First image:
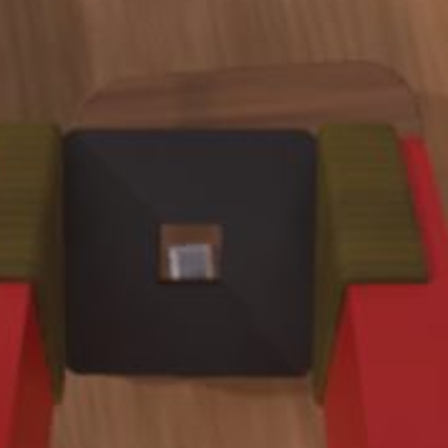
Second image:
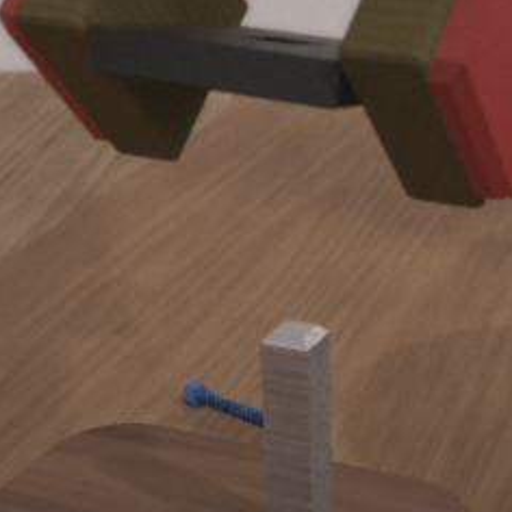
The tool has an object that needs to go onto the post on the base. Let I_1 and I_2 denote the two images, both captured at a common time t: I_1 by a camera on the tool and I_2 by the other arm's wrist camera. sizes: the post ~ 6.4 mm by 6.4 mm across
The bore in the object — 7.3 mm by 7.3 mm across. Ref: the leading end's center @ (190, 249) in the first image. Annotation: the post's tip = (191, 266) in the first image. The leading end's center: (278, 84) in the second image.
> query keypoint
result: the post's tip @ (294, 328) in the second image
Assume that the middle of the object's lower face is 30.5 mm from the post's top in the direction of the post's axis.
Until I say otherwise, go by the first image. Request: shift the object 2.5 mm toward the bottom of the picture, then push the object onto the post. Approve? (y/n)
No. Swing the object's rear end 9.9° toward the top of the picture, pivoting on its leading end. Turn it 4.7° anticlockwise, as seen from its rear end. Then make that move, and slide it straight on.
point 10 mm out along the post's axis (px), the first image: (191, 267)
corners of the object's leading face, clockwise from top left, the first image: (68, 127), (313, 128), (307, 366), (72, 363)
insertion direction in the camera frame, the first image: [0.03, 0.05, 1.00]
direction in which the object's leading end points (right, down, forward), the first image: [0.05, -0.12, 0.99]
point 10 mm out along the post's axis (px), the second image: (292, 251)
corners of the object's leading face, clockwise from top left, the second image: (83, 70), (236, 63), (455, 96), (332, 110)
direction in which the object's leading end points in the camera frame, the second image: [-0.10, 0.94, 0.33]
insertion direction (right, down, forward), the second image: [0.01, 0.89, 0.46]
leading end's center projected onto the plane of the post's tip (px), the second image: (286, 336)
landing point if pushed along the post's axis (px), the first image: (189, 250)
